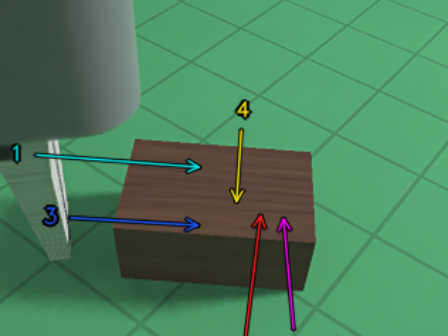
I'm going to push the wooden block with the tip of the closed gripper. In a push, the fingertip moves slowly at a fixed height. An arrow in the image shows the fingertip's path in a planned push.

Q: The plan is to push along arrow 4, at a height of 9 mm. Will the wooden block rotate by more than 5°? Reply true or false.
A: true
